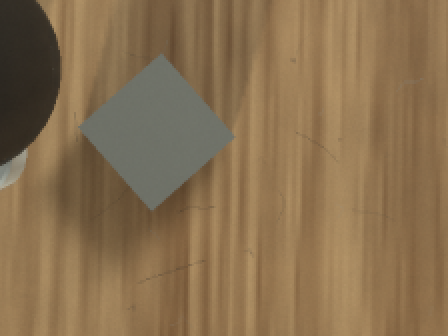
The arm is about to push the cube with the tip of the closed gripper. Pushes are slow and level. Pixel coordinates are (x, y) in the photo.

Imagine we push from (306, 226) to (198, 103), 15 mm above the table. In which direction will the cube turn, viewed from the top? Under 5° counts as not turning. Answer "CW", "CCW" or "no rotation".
CCW
